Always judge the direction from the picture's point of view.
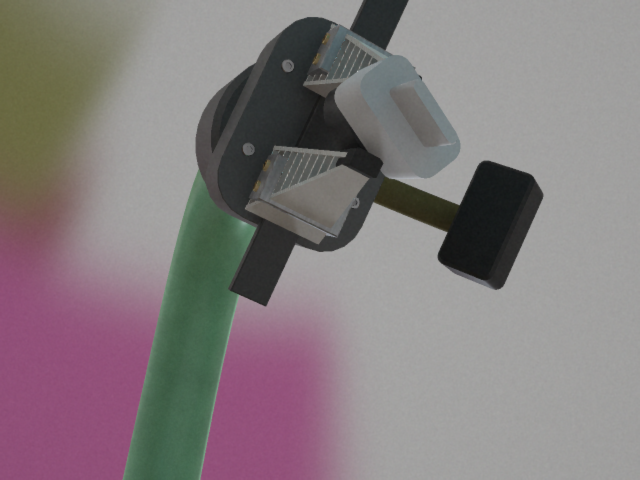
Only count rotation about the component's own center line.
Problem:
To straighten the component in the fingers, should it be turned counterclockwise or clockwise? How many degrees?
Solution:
Counterclockwise, 28°

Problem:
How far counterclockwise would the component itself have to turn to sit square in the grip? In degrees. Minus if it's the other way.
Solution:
28
